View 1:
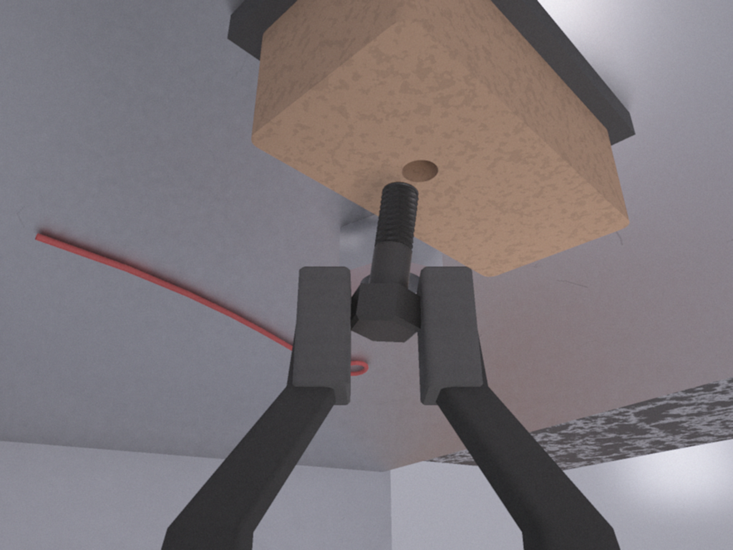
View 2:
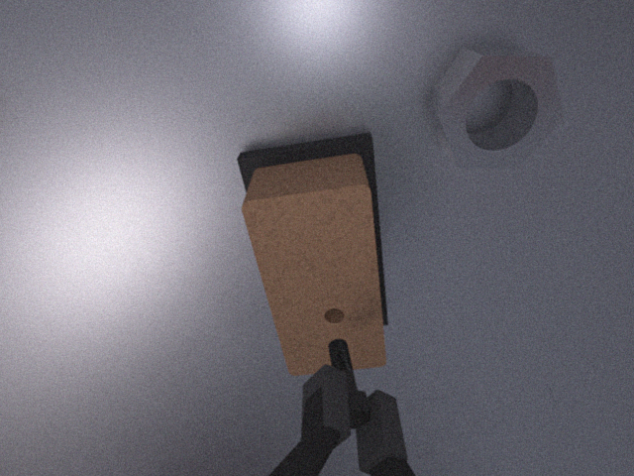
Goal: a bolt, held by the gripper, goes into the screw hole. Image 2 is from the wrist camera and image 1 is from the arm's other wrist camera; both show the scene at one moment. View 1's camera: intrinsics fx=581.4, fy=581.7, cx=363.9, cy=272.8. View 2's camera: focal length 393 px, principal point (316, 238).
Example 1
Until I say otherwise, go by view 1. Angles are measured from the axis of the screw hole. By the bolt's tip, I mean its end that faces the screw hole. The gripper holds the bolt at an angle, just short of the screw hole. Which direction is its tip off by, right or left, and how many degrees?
Right, 8 degrees
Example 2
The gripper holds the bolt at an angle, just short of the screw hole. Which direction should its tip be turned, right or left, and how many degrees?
Left, 8 degrees
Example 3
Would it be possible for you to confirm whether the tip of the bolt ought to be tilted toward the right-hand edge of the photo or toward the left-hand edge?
It ought to be tilted toward the left-hand edge.
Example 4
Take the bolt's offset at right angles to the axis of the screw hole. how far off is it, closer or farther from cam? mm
closer, 5.5 mm
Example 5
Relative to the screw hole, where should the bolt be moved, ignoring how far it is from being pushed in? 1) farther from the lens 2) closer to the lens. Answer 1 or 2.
1
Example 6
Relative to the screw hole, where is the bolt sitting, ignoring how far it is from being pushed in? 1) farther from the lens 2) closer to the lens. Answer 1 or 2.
2
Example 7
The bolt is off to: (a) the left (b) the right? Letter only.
a
